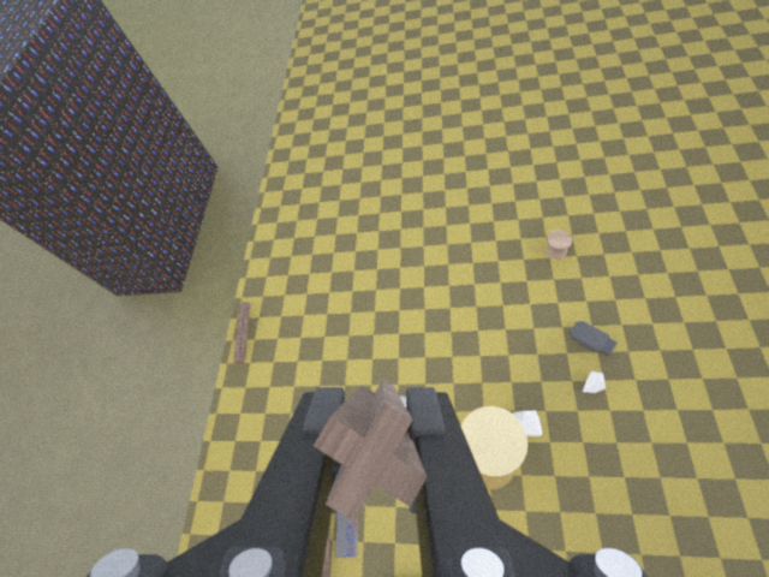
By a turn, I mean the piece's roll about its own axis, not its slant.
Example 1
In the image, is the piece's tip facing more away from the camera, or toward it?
Away
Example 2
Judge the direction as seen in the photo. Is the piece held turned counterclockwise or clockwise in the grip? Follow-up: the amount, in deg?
Clockwise, 31 degrees
